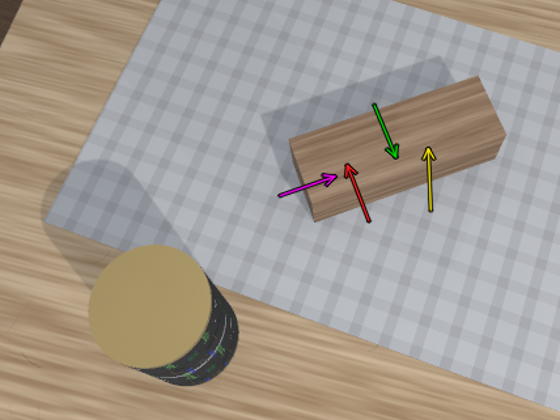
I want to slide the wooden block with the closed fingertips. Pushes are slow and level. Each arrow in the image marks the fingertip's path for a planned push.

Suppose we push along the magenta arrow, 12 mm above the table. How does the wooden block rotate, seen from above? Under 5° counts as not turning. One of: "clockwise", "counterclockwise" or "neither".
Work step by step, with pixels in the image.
The push goes from (279, 195) to (334, 176).
In the image, it goes mostly right.
The center of mass is at (395, 149). Projected to the push's height, it's at (394, 155).
The push's line passes through the center of mass.
Pushing right, through the center of mass, slides it with almost no turn.
Answer: neither
